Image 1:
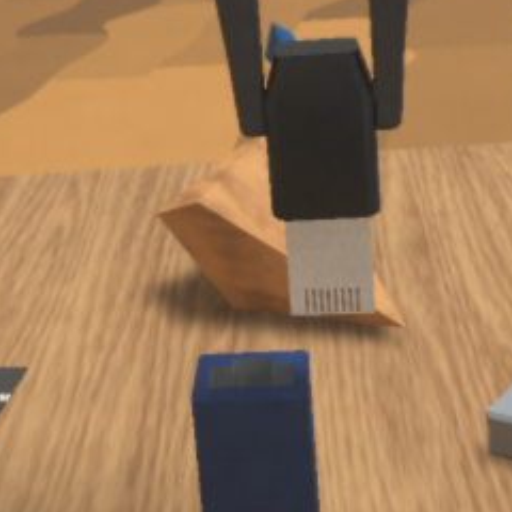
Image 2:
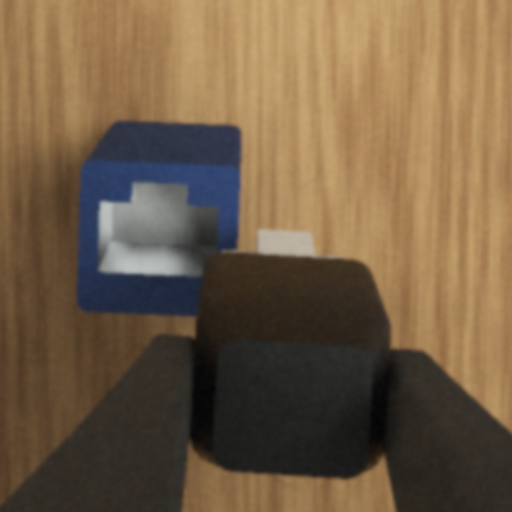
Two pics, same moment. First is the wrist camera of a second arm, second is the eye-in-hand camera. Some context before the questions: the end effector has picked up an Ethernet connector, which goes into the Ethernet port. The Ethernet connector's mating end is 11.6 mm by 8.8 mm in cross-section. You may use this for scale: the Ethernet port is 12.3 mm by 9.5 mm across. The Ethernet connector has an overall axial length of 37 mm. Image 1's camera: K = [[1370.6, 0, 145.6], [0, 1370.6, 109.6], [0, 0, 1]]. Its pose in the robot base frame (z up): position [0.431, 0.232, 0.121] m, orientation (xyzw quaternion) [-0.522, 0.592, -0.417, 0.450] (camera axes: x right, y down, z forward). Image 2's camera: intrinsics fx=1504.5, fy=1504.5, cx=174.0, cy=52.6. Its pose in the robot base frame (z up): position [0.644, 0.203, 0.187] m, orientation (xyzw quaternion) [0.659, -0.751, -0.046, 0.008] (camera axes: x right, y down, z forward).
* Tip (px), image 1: (333, 305)
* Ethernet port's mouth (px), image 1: (251, 375)
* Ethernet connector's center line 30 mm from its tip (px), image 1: (319, 100)
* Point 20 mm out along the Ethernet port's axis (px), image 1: (240, 246)
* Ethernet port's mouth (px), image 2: (158, 239)
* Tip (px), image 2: (281, 286)
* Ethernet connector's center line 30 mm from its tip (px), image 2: (289, 378)
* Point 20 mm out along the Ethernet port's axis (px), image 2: (145, 284)
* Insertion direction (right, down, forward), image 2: [0.05, -0.08, 1.00]
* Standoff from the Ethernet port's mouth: 11.0 mm
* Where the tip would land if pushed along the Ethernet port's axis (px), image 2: (278, 261)
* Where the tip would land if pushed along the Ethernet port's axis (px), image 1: (338, 377)

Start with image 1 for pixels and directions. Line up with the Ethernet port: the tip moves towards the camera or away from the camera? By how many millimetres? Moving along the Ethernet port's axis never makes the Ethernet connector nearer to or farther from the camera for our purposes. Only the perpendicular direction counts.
Away, 2.4 mm

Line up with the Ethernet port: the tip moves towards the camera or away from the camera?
Away

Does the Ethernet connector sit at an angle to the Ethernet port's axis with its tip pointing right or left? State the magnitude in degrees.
0°

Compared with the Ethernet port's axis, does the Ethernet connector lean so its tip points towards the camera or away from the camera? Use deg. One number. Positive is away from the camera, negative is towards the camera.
0
